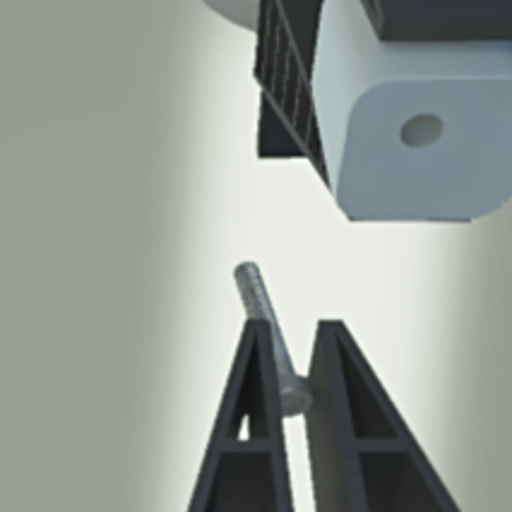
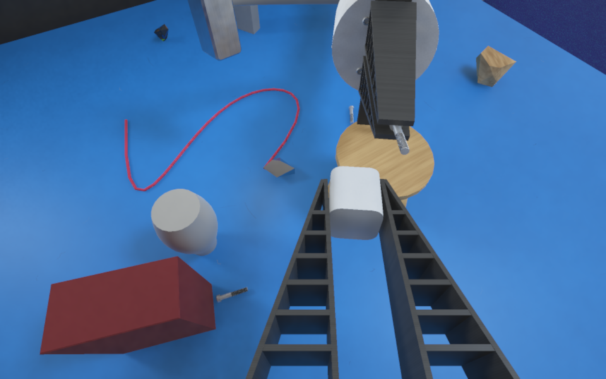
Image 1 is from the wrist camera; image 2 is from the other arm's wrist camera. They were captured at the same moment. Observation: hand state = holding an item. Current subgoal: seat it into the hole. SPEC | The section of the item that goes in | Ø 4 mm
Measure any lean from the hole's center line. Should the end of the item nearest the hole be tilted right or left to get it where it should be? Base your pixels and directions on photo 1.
right

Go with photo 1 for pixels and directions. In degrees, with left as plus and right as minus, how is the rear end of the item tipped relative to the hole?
-9°
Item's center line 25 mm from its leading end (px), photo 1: (290, 400)
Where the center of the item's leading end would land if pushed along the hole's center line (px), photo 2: (405, 152)
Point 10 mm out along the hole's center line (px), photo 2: (346, 165)
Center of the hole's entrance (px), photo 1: (421, 131)
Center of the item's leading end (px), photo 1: (245, 270)
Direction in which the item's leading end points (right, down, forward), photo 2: [-0.05, 0.66, -0.75]
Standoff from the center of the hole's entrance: 0.4 mm
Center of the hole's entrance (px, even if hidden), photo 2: (346, 180)

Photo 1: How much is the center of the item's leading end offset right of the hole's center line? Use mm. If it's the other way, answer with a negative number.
-26.2

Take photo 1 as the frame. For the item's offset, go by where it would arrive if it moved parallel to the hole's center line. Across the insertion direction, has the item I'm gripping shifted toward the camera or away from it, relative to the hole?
It has shifted away from the camera.

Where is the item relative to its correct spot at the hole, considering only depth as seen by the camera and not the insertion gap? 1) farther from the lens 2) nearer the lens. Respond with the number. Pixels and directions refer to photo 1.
1
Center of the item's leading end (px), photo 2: (405, 151)
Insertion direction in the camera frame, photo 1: [0.00, -0.75, 0.66]
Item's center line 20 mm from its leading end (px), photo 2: (397, 128)
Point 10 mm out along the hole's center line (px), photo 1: (436, 181)
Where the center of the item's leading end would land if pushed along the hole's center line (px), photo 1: (245, 268)
